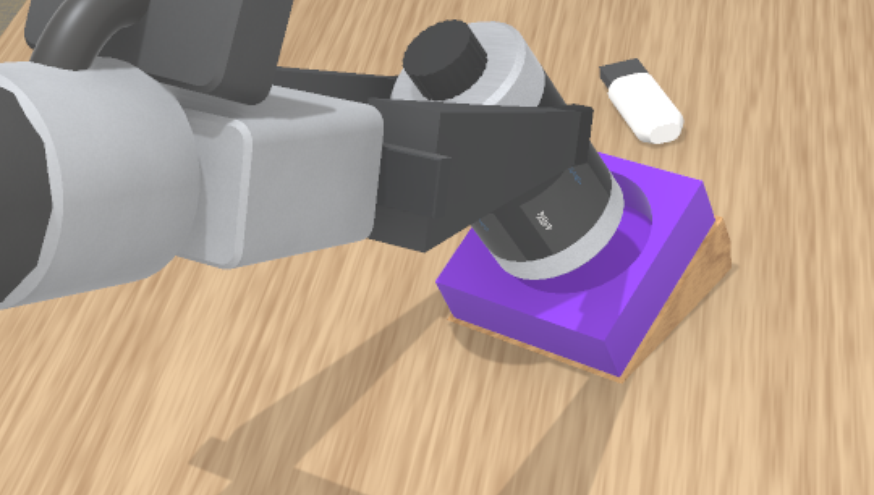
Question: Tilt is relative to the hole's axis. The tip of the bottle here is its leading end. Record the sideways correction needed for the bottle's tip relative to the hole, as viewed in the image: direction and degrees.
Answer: Left, 9°
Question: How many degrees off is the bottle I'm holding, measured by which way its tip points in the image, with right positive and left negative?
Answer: 9°
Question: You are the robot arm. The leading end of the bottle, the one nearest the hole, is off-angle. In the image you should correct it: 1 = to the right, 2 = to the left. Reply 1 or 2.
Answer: 2
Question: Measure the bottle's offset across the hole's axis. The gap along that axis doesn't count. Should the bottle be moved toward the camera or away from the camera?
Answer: away from the camera
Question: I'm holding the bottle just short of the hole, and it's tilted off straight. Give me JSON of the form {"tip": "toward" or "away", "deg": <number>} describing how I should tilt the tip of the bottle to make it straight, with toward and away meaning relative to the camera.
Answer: {"tip": "away", "deg": 8}
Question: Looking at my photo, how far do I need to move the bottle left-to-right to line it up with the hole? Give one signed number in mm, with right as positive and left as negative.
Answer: +4.3 mm
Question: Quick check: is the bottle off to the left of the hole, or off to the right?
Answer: It's off to the left.
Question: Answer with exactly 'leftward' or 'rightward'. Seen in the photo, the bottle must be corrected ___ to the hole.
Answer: rightward
